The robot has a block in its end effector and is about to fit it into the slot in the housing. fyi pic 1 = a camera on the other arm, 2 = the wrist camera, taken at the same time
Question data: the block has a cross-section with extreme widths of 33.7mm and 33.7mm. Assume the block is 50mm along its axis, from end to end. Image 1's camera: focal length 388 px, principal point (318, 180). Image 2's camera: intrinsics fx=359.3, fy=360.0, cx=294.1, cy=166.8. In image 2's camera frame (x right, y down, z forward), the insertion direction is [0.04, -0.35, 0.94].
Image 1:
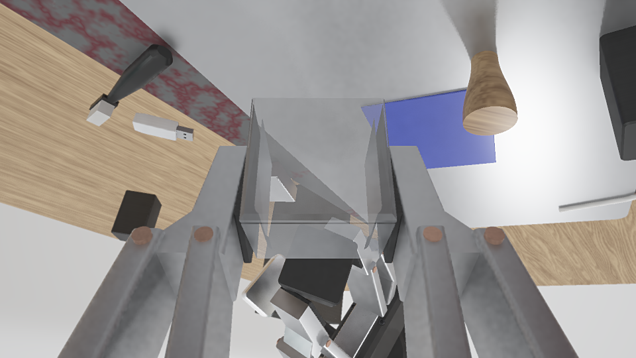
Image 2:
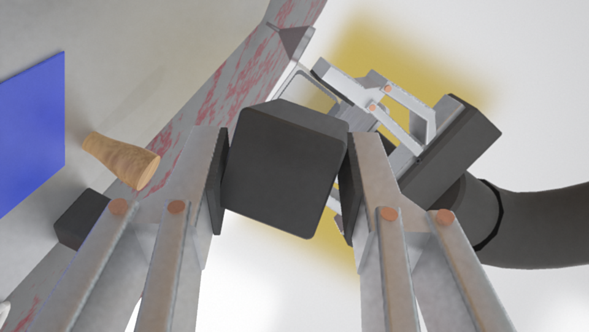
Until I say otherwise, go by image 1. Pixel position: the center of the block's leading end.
(318, 263)

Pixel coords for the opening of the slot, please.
(318, 202)

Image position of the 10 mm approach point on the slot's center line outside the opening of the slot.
(318, 214)

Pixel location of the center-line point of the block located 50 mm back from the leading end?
(317, 272)

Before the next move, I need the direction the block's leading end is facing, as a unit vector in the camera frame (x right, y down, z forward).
[0.01, -0.33, -0.94]

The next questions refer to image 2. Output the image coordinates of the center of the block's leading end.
(300, 146)

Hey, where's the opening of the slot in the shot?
(303, 111)

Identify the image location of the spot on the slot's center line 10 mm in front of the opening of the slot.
(303, 115)

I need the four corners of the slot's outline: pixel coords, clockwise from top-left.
(298, 72), (342, 106), (308, 148), (265, 117)

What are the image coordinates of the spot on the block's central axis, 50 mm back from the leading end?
(277, 176)

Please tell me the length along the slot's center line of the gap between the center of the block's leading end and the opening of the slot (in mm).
72.5 mm

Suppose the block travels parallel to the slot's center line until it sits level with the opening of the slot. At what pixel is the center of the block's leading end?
(303, 112)

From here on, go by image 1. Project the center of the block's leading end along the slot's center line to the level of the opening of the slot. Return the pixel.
(318, 203)

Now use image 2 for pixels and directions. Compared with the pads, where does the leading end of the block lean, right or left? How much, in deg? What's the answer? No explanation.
Right, 10°

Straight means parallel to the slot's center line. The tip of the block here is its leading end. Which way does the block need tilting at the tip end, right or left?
Left

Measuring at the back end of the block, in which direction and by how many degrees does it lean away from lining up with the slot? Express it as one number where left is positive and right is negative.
+7°

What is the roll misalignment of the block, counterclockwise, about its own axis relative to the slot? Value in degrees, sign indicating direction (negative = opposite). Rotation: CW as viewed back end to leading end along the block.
19

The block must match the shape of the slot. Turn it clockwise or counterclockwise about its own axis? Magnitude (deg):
Clockwise, 19°

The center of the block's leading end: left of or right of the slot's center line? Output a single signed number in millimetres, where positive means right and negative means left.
0.0

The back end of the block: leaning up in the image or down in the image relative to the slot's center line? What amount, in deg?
Up, 6°

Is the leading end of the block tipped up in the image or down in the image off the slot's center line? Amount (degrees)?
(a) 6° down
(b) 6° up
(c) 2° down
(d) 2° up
a

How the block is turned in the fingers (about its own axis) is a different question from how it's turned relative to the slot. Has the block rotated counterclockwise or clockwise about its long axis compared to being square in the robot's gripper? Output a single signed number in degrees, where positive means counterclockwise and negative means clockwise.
-16
